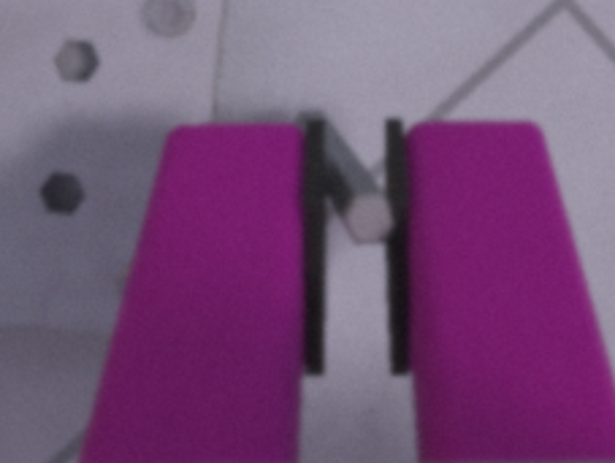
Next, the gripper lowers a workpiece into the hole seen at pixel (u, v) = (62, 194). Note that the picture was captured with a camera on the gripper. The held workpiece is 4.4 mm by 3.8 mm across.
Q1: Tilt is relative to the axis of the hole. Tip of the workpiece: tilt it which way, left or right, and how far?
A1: 5° to the right
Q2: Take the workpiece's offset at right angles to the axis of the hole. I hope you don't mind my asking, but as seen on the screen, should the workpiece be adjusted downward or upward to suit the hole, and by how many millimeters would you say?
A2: Downward, 6.8 mm
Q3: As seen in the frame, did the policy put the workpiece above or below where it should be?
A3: Above
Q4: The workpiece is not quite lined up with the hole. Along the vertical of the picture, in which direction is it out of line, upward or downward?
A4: Upward
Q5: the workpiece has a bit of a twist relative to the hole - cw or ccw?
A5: ccw
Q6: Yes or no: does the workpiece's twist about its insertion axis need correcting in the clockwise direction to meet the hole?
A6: Yes
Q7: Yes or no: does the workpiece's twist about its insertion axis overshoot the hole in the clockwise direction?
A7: No
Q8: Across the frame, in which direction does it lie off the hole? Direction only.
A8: right
